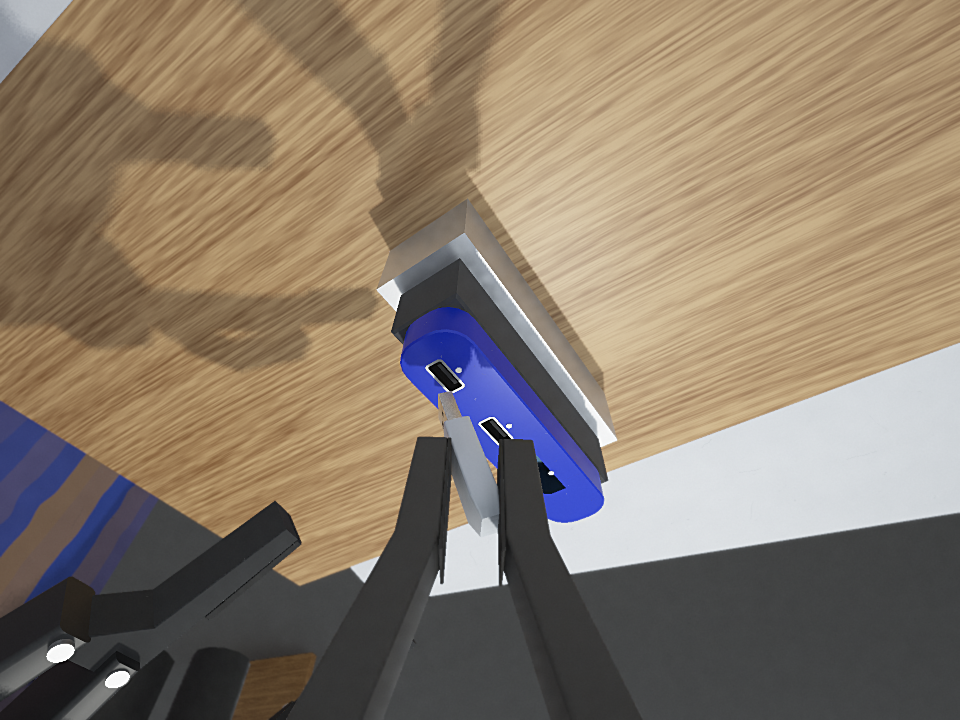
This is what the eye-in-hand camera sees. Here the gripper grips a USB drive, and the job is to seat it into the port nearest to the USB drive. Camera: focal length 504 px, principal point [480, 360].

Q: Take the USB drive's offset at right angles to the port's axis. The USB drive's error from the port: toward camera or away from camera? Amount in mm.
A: Away from camera, 3.1 mm.

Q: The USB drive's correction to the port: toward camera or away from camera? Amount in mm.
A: Toward camera, 3.1 mm.

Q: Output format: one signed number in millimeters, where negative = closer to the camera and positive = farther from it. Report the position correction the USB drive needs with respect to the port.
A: -3.1

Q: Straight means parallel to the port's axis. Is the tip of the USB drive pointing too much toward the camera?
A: Yes

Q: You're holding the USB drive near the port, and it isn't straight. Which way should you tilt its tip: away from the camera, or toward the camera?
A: away

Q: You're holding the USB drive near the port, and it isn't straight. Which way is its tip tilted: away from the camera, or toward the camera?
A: toward

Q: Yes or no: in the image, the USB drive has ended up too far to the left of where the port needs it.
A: No

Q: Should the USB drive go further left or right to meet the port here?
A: left

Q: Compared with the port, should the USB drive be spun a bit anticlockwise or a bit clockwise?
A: anticlockwise

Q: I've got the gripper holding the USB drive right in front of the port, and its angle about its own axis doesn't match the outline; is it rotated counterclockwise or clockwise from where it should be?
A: It's rotated 36° clockwise from where it should be.

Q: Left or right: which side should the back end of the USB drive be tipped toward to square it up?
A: Left

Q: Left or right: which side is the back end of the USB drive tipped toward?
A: Right

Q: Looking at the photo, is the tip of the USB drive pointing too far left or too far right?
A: It's pointing too far left.
